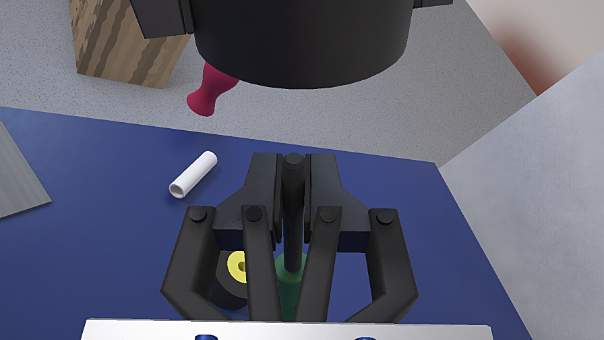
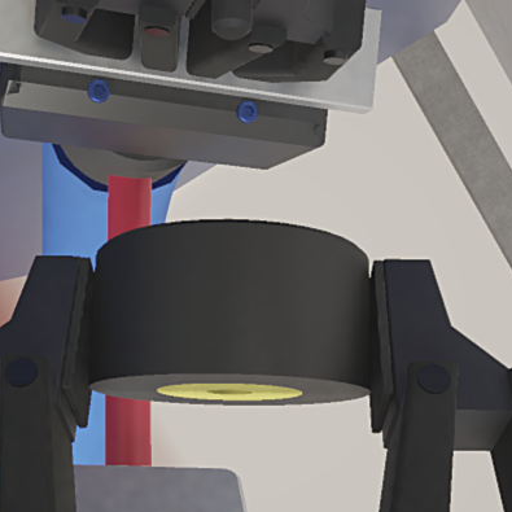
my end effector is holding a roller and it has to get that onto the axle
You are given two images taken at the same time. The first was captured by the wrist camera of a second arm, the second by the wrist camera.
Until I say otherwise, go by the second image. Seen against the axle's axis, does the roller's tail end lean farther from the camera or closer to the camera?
Closer
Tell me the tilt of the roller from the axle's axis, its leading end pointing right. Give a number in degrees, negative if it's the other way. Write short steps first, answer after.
Leading end at [232, 259]
20 mm back along its center line: [229, 380]
If it were straight, that would be at [229, 381]
The difference has a component of 0.0 px right
At about 6.22 px/mm, that's 0.0 / 6.22 = 0.0 mm
Its tail end leans asin(0.0 / 20) = 0° that way
So: 0
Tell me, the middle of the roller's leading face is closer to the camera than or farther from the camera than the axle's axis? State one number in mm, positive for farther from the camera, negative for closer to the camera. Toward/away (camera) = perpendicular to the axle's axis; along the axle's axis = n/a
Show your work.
The second image: leading end at [232, 259], axle at [231, 33]
The first image: leading end at [301, 37], axle at [293, 158]
Let g be the gap along the axis, d the offset away from the second image's camera, and s the offset to the right in the second image
s ≈ 0.9 mm
In the second image it looks 34.9 mm out along the axis: 0.9 g + 0.44 d = 34.9
In the first image it looks 25.9 mm out along the axis: 0.71 g - 0.68 d + 0.16 s = 25.9
Solving: g = 37.9 mm, d = 1.7 mm
So: 1.7
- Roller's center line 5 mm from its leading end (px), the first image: [301, 14]
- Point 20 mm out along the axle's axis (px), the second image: [228, 150]
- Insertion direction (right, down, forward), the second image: [0.02, -0.99, 0.11]
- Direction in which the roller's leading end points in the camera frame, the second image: [0.02, -0.98, 0.18]
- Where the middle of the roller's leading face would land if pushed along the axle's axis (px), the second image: [236, 39]
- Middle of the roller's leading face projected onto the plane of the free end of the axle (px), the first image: [298, 162]
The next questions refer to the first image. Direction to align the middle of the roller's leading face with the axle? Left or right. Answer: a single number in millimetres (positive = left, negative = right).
1.3
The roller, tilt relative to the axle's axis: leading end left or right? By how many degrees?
Right, 1 degree
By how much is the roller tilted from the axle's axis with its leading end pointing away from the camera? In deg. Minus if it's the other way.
-4
